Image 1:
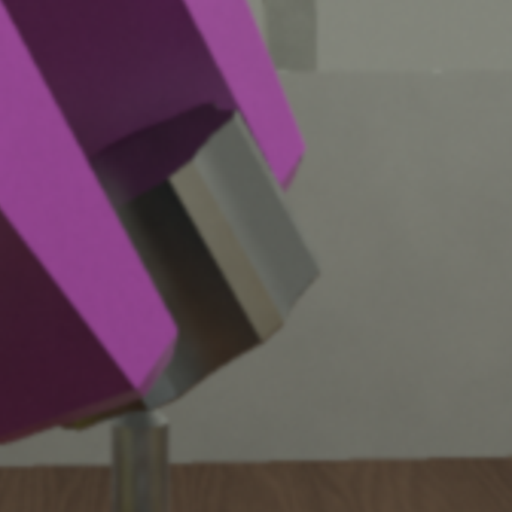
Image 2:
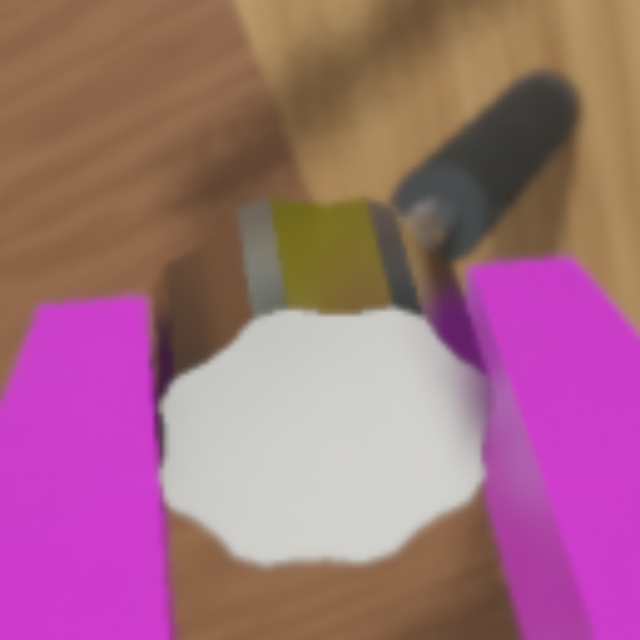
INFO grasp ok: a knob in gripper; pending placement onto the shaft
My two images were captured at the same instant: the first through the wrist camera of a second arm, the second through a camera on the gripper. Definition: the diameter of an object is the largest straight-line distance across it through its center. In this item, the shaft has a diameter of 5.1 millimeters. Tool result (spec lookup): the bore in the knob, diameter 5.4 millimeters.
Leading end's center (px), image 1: (185,335)
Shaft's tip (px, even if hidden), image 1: (139,408)
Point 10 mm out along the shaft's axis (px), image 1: (139,293)
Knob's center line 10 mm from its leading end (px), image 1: (127,235)
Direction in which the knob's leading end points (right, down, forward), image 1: [0.48, 0.87, 0.11]
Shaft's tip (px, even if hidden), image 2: (287,368)
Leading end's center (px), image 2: (304,323)
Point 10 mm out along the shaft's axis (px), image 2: (252,404)
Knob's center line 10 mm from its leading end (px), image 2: (318,399)
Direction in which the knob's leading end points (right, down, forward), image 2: [-0.11, -0.58, 0.80]
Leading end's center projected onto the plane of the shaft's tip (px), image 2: (328,300)
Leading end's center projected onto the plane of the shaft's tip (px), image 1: (186,423)
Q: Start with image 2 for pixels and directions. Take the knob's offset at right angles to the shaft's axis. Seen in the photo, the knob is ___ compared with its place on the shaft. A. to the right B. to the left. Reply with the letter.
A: A
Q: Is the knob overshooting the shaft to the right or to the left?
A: right
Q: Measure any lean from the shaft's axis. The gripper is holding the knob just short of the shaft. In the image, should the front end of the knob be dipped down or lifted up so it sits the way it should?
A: down
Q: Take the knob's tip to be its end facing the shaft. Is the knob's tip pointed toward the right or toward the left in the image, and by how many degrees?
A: Toward the left, 21°
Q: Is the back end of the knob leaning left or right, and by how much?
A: Right, 21°
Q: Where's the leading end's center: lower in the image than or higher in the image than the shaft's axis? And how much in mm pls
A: 6.5 mm higher
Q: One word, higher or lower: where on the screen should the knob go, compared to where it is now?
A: lower
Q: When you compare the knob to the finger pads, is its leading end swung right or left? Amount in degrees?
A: 0 degrees
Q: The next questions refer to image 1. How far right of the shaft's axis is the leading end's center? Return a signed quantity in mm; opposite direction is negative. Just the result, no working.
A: 4.0
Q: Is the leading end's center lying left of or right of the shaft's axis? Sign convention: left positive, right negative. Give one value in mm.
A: -4.0
